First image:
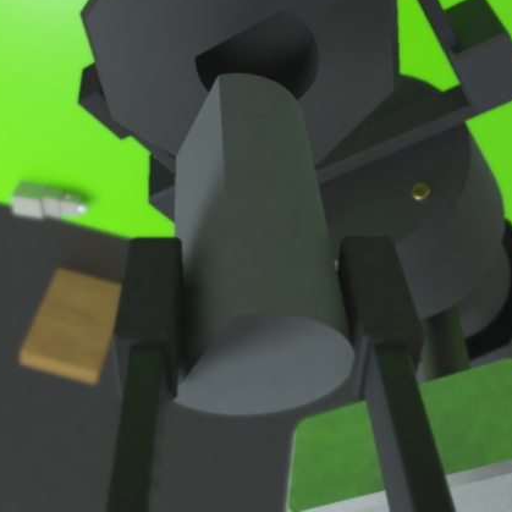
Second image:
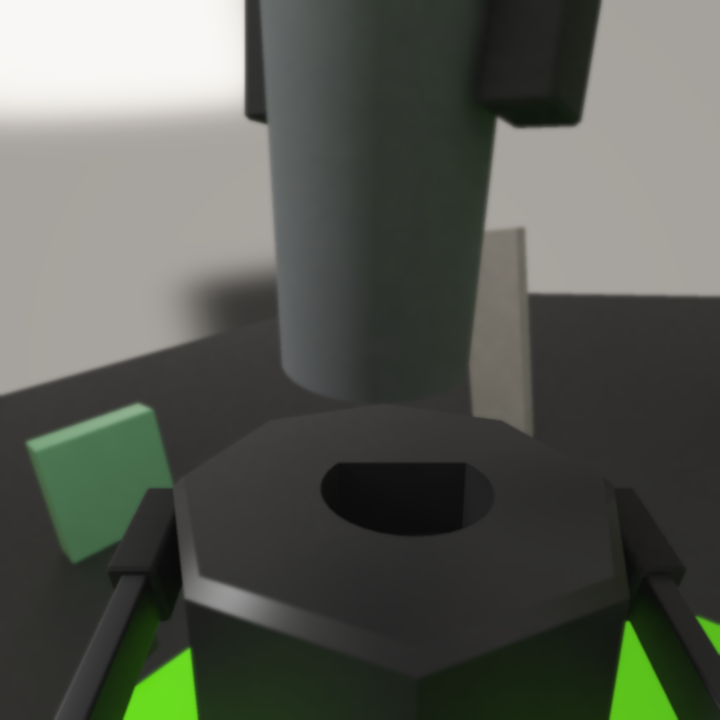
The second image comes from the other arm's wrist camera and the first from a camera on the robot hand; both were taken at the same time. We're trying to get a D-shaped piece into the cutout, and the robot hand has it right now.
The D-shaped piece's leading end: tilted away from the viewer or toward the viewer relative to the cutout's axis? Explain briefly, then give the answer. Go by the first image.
If it were straight, the D-shaped piece would be seen about 35° from end-on
It's seen about 43° from end-on
Its tail end leans 43 - 35 = 8° away from the viewer, so its leading end points toward the viewer
Final answer: toward

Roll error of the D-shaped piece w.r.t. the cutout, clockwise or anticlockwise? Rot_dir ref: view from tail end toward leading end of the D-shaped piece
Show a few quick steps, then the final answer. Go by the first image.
Across its leading end, its midline runs from (181, 114) to (283, 142)
Matched to the cutout, that would run from (203, 93) to (261, 160)
So it's rolled about 35° anticlockwise
Final answer: anticlockwise

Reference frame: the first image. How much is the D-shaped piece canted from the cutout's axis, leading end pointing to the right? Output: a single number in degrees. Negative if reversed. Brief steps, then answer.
Leading end at (233, 128)
30 mm back along its center line: (244, 256)
If it were straight, that would be at (224, 239)
The difference has a component of 20.0 px to the right
At about 6.29 px/mm, that's 20.0 / 6.29 = 3.2 mm
Its tail end leans asin(3.2 / 30) = 6° that way, so its leading end points to the left
Final answer: -6

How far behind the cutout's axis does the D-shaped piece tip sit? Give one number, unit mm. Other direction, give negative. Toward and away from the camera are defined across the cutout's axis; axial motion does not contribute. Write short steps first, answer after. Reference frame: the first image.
The first image: leading end at (233, 128), cutout at (256, 61)
The second image: leading end at (374, 357), cutout at (406, 485)
Let g be the gap along the axis, d the offset away from the first image's camera, and s the offset to the right in the first image
s ≈ -4.1 mm
In the first image it looks 13.6 mm out along the axis: 0.48 g + 0.88 d + 0.03 s = 13.6
In the second image it looks 18.7 mm out along the axis: 0.87 g - 0.43 d - 0.23 s = 18.7
Solving: g = 22.1 mm, d = 3.5 mm
Final answer: 3.5

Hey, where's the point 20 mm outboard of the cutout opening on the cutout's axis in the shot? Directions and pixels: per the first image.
(255, 109)

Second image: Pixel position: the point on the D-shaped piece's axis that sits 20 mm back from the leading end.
(378, 223)

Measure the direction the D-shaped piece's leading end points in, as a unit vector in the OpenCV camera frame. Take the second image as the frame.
[-0.01, 0.91, 0.42]

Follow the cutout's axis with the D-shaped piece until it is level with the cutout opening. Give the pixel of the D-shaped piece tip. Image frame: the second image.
(373, 487)

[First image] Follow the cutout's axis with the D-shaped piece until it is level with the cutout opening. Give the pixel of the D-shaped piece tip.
(238, 73)

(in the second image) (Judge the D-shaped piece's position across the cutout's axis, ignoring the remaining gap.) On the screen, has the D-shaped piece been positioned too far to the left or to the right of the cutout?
It has been positioned too far to the left.
